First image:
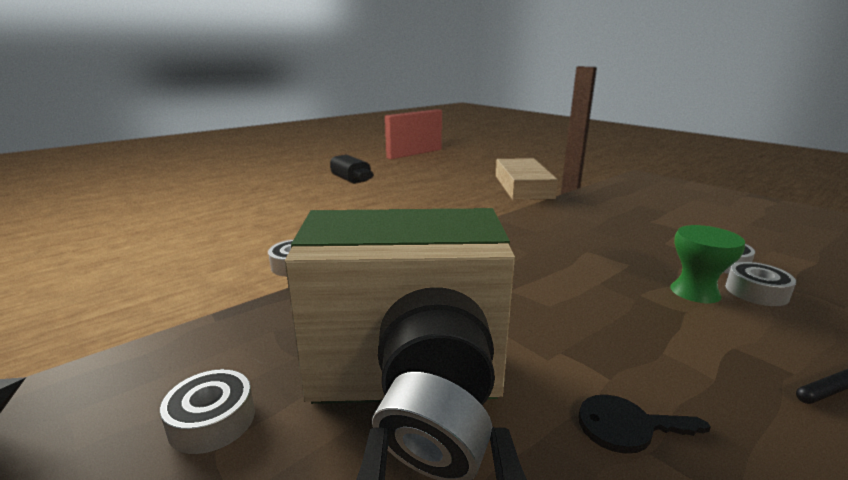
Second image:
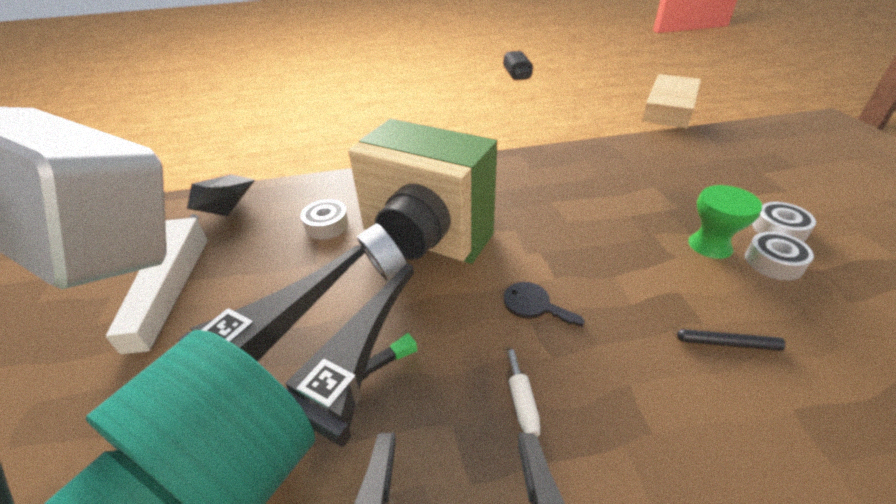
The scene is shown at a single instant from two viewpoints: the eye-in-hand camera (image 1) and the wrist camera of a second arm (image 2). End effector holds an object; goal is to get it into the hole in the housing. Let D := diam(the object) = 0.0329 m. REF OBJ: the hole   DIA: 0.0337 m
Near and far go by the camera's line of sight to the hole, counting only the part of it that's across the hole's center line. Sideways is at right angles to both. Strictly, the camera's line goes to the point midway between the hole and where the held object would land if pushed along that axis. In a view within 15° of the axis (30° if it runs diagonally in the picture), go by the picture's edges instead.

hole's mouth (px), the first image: [438, 381]
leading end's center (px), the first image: [440, 409]
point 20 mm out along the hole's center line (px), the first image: [442, 430]
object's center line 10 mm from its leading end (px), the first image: [426, 438]
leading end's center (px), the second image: [392, 248]
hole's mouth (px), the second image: [400, 235]
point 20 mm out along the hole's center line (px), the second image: [380, 255]
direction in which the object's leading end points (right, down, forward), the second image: [0.79, -0.56, 0.25]
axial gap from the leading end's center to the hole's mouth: 0.0092 m
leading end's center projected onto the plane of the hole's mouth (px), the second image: [400, 239]
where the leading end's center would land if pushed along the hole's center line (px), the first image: [438, 388]
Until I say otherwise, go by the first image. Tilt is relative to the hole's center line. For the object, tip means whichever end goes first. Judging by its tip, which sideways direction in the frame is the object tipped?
Right
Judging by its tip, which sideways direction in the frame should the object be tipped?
Left
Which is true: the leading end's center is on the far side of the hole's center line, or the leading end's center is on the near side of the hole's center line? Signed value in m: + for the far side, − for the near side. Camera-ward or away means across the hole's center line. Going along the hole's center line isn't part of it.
0.0027
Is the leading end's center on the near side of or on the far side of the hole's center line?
far side
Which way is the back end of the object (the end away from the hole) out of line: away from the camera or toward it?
Away from the camera
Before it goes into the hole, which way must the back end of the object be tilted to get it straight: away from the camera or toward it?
The back end must be tilted 13° toward the camera.
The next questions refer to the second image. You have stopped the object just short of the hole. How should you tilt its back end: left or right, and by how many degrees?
Right, 12°
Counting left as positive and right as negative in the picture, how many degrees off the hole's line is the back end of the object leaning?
12°
